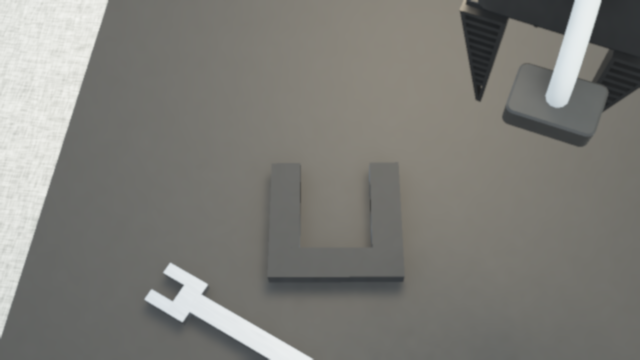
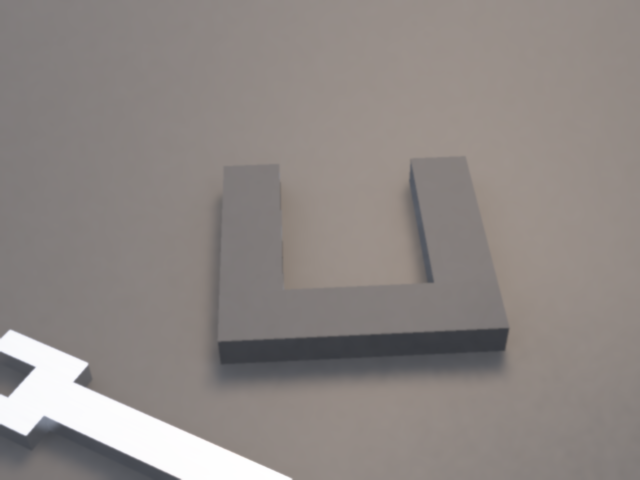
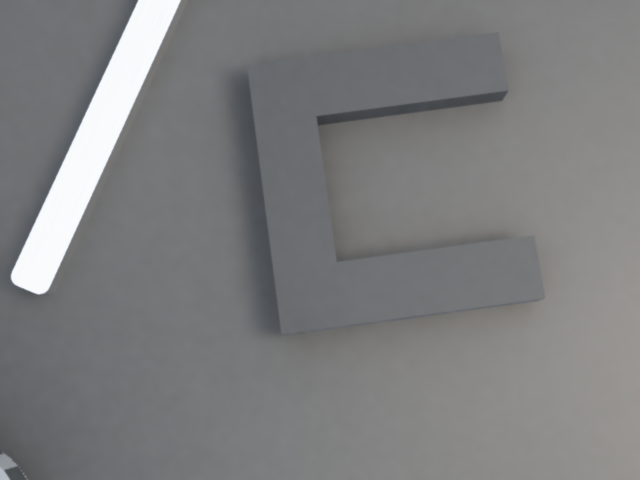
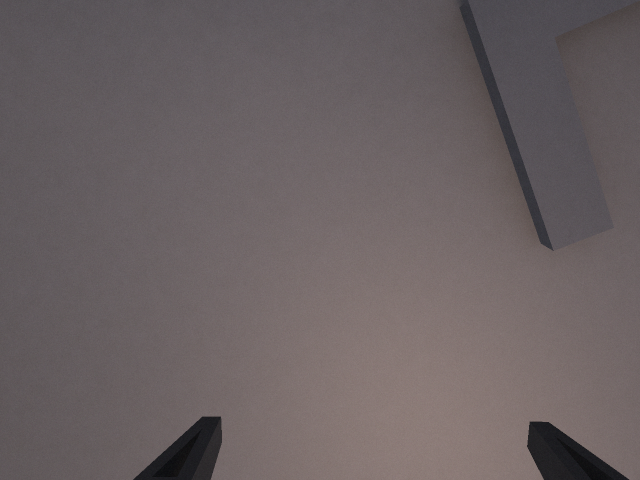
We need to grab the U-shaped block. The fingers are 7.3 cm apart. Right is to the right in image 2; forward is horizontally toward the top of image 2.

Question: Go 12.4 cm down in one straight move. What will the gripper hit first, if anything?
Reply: Nothing
